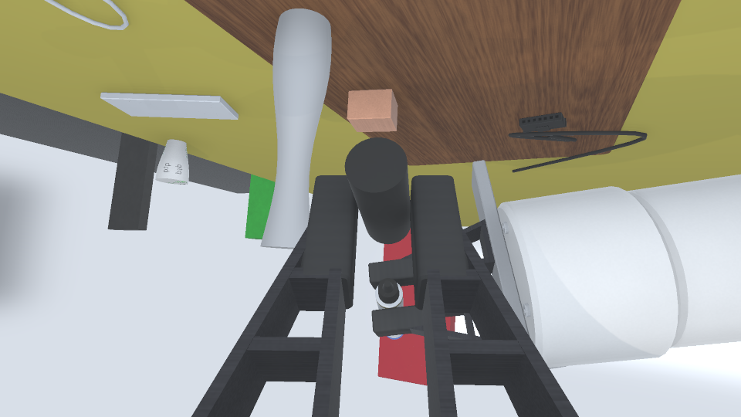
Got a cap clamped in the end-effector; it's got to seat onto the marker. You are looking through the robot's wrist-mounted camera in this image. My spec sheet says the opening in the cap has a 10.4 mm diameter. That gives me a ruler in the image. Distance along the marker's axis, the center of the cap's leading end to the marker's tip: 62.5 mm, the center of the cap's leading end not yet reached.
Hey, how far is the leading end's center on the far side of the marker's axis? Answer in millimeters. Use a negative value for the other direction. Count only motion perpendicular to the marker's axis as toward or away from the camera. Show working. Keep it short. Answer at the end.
Leading end at (388, 222), marker at (387, 283)
Gap along the axis ≈ 62.5 mm
Pushed straight on, it lands at (395, 289)
Its miss has a component of 7.0 px to the near side
Scale that way ≈ 2.4 px/mm
Offset = 7.0 / 2.4 = 2.9 mm
=> -2.9
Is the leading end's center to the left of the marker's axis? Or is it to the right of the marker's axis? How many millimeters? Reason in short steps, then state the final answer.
Leading end at (388, 222), marker at (387, 283)
Gap along the axis ≈ 62.5 mm
Pushed straight on, it lands at (395, 289)
Its miss has a component of 6.8 px right
Scale that way ≈ 2.45 px/mm
Offset = 6.8 / 2.45 = 2.8 mm
=> 2.8 mm right
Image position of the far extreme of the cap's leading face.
(385, 202)
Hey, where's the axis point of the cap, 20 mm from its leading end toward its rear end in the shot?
(381, 190)
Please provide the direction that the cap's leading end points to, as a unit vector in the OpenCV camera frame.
[0.12, 0.40, 0.91]
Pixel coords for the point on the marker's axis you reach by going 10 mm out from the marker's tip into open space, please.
(386, 275)
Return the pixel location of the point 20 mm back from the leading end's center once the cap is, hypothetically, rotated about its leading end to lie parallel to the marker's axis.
(384, 183)
